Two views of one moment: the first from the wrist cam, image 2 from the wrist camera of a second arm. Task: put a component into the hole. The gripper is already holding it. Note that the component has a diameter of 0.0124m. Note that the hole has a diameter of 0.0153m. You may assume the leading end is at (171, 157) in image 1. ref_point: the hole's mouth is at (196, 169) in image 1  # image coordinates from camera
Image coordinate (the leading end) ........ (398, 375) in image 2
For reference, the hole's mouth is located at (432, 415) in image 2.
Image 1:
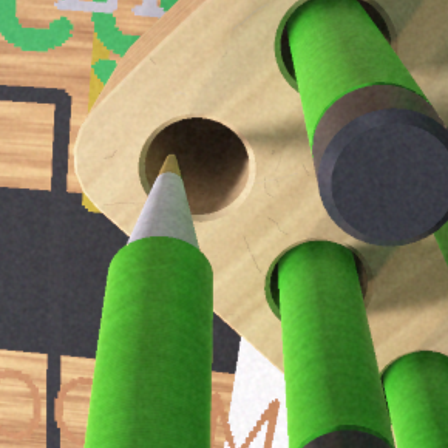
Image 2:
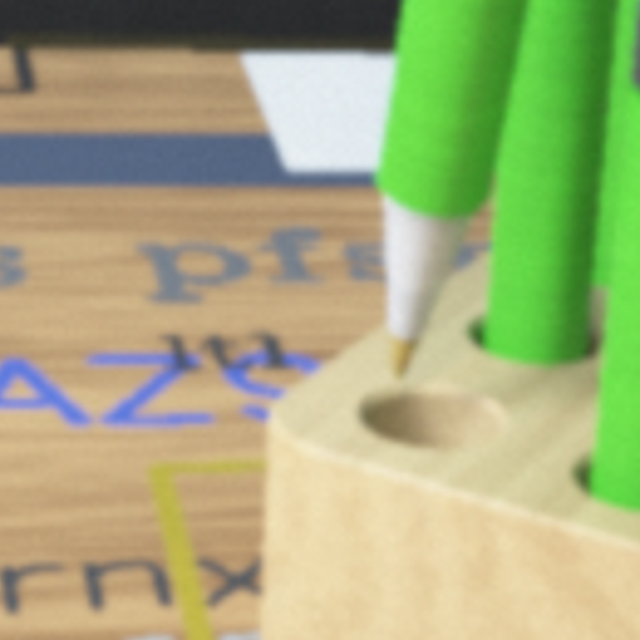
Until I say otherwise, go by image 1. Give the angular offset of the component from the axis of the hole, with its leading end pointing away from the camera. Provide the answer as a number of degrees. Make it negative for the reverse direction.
-13

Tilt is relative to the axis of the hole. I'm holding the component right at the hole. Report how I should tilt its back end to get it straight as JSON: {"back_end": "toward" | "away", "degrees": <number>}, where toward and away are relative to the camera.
{"back_end": "toward", "degrees": 13}

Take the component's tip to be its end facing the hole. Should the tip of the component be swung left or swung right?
It should be swung right.

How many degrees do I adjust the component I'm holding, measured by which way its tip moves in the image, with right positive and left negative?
4°

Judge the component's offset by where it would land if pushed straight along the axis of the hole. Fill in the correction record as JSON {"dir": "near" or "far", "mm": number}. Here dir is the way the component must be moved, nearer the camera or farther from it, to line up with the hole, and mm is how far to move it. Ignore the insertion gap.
{"dir": "far", "mm": 2.3}

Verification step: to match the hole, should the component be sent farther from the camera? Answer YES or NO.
YES

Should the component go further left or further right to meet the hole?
right

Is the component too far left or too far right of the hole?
left
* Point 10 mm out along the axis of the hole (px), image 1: (192, 193)
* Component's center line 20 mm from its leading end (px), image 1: (163, 244)
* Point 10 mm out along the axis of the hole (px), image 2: (438, 334)
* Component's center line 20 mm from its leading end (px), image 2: (425, 231)
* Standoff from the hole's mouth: 3.8 mm
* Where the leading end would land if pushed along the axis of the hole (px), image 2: (396, 405)
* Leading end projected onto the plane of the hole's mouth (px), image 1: (173, 149)

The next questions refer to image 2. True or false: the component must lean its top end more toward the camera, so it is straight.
False
